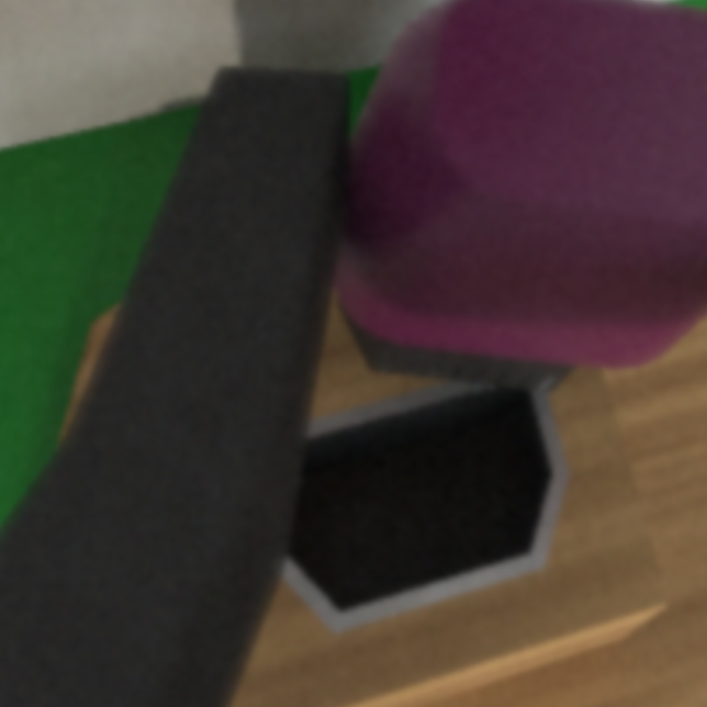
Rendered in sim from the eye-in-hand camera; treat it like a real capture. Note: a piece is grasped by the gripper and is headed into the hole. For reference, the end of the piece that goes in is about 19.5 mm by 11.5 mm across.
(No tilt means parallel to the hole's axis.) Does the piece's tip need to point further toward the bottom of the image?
No
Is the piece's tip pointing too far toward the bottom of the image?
Yes
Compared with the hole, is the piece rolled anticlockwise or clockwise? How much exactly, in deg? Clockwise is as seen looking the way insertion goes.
clockwise, 18.6 degrees
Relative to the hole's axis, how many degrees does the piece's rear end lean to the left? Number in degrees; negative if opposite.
-9.5
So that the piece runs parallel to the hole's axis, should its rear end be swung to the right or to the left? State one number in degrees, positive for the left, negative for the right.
+9.5
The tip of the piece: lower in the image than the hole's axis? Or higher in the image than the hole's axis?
higher
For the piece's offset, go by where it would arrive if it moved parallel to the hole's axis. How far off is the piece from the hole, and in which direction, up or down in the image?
12.8 mm up
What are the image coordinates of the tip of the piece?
(466, 304)
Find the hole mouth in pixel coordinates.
(417, 495)
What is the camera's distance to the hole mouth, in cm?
12.8 cm
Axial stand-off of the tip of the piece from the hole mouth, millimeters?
Can't tell exactly from nearly end-on: about 0 to 8 mm. A side view would help.
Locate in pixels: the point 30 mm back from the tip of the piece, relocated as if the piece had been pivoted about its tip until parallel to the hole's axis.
(500, 163)
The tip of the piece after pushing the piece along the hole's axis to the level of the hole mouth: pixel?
(463, 314)
